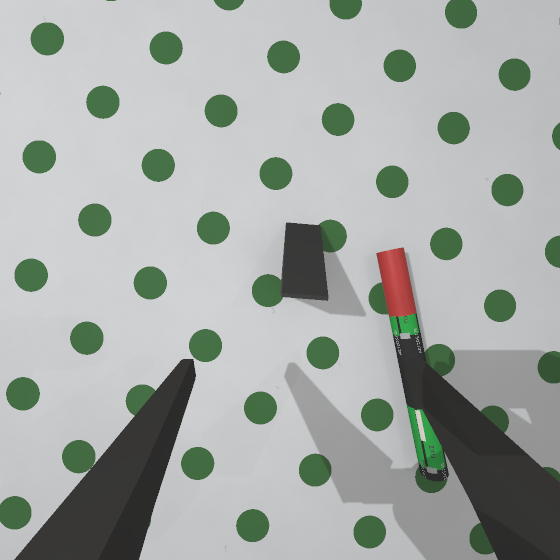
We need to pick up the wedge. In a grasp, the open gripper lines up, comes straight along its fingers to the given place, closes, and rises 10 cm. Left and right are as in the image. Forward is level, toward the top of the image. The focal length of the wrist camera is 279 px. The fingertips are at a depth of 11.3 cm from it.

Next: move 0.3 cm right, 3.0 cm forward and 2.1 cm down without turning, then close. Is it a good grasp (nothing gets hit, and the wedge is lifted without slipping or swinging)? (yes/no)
yes

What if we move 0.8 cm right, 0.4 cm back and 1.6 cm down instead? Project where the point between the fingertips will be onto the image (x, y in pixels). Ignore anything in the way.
(315, 364)

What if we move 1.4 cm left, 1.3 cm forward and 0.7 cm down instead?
(266, 331)
